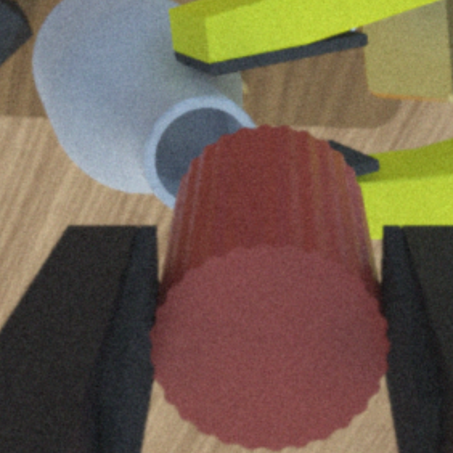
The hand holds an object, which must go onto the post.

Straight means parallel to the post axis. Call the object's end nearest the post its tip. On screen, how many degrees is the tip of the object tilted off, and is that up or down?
10.5°, up
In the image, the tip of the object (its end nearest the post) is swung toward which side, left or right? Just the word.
right
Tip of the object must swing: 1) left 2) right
1
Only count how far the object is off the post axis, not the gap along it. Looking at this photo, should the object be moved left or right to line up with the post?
It should be moved left.
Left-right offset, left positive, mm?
-2 mm
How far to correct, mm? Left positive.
2 mm
